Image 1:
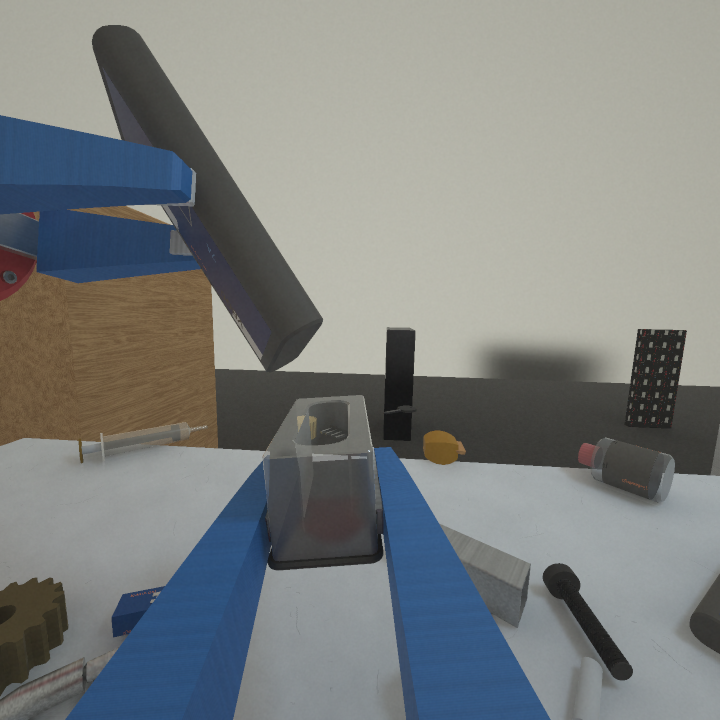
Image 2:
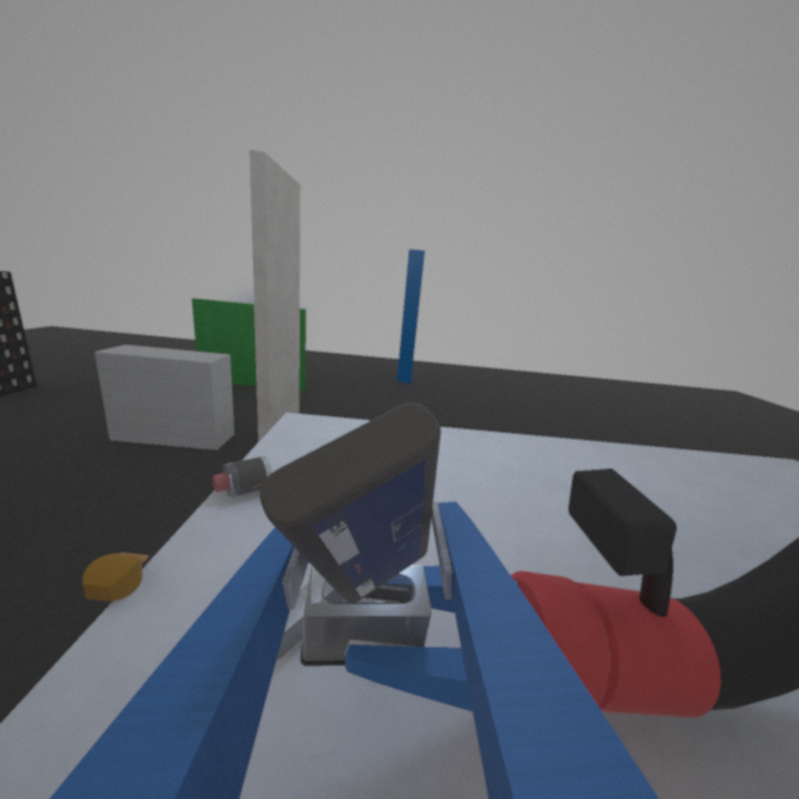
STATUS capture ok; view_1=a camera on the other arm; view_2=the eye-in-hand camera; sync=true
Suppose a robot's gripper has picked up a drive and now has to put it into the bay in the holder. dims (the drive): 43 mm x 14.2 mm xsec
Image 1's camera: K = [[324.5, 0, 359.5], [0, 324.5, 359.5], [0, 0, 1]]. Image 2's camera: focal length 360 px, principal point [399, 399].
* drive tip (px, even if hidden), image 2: [384, 564]
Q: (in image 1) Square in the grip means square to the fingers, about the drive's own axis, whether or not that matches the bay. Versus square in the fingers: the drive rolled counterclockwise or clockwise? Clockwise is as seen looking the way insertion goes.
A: counterclockwise
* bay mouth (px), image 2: [368, 588]
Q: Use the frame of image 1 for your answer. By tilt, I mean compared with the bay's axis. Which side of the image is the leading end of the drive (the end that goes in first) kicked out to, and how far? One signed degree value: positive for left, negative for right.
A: -28°
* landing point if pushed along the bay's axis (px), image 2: [379, 603]
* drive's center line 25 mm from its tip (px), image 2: [379, 548]
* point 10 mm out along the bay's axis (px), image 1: [323, 390]
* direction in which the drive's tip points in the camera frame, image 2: [0.03, 0.60, 0.80]
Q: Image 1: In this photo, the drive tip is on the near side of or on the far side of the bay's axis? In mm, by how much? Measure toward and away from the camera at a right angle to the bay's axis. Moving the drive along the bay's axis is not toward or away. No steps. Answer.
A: 4 mm to the near side
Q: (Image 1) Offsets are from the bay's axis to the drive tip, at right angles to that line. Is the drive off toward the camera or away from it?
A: toward
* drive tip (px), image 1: [293, 350]
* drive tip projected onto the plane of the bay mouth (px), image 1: [299, 424]
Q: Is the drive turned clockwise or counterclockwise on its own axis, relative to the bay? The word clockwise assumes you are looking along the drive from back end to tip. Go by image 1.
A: counterclockwise
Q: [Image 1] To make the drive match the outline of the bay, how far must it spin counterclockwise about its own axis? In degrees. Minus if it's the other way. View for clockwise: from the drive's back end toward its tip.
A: -28
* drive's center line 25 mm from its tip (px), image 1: [251, 286]
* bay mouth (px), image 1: [325, 418]
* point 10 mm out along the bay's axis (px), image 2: [370, 573]
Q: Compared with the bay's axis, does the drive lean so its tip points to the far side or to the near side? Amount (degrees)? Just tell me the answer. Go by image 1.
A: 15° to the near side
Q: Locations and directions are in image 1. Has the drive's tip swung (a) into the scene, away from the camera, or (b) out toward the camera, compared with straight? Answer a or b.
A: b
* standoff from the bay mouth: 25 mm
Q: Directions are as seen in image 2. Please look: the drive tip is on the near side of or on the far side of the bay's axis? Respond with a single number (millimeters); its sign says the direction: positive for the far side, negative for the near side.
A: -8
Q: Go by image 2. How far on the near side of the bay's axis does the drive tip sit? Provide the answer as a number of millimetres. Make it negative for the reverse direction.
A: 8
